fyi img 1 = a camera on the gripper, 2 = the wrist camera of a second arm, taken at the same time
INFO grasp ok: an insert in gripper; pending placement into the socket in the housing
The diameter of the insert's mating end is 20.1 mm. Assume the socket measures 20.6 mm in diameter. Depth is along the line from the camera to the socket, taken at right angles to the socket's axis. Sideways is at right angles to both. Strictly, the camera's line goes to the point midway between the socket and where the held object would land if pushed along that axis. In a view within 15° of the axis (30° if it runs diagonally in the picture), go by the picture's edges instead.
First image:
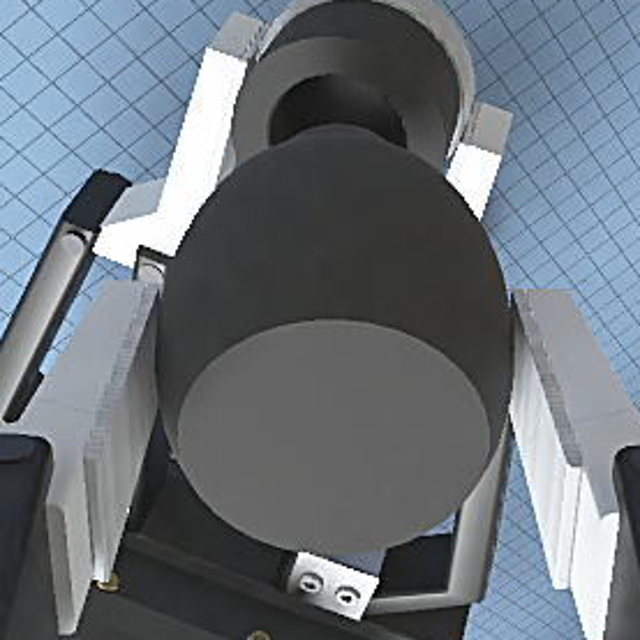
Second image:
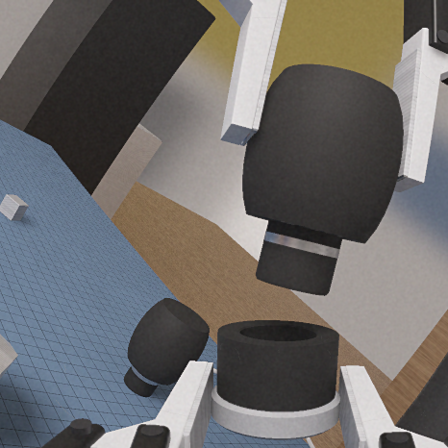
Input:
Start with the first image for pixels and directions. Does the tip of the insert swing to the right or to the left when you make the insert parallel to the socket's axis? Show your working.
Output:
Tip at (337, 185)
50 mm back along its center line: (333, 415)
If it were straight, that would be at (238, 400)
The difference has a component of 91.9 px to the right
At about 9.47 px/mm, that's 91.9 / 9.47 = 9.7 mm
Its rear end leans asin(9.7 / 50) = 11° that way, so its tip points to the left
Answer: Right

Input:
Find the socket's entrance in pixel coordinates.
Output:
(336, 139)

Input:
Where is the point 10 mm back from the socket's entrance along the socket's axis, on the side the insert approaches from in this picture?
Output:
(321, 170)

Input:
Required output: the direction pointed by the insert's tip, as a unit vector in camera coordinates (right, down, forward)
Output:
[-0.01, -0.43, 0.90]

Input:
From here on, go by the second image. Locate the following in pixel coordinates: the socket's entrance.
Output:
(278, 331)

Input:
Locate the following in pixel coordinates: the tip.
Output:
(291, 286)

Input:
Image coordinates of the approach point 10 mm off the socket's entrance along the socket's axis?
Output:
(280, 295)

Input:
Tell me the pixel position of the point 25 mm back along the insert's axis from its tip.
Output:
(314, 194)

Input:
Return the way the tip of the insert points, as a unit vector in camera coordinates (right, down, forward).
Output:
[-0.24, 0.97, 0.07]

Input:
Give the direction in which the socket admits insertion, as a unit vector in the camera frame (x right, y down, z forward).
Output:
[-0.04, 0.99, 0.11]

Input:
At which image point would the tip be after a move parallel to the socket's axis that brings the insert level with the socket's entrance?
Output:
(289, 332)

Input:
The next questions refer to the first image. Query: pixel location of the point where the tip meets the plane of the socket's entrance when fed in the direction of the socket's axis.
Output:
(355, 146)

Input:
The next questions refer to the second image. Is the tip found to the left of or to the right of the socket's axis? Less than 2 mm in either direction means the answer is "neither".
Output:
Right

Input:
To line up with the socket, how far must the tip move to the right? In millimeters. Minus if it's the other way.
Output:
-2.9
